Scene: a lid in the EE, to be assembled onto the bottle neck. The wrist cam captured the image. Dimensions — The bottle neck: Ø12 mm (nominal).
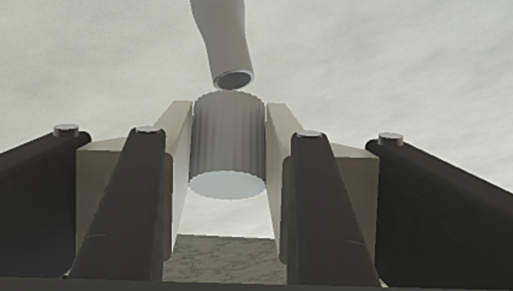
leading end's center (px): x=229, y=108
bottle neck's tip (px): x=234, y=81
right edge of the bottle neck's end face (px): x=254, y=76
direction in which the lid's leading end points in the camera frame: [0.02, -0.83, 0.56]
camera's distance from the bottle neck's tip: 17.2 cm
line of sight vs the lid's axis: 61 degrees
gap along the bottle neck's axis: 8.7 mm
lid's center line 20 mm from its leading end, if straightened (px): x=243, y=177
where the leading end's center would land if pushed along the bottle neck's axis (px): x=223, y=80

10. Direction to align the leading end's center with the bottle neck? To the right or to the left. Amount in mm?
right, 2.9 mm

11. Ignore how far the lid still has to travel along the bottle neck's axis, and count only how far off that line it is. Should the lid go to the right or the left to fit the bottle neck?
It should go to the right.

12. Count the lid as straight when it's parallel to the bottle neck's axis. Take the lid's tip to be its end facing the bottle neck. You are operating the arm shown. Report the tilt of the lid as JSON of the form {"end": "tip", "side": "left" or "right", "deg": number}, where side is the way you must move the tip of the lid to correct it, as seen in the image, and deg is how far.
{"end": "tip", "side": "left", "deg": 12}

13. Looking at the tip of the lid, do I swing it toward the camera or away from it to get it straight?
Toward

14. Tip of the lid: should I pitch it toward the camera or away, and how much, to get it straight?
Toward, 3°
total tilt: 12 degrees
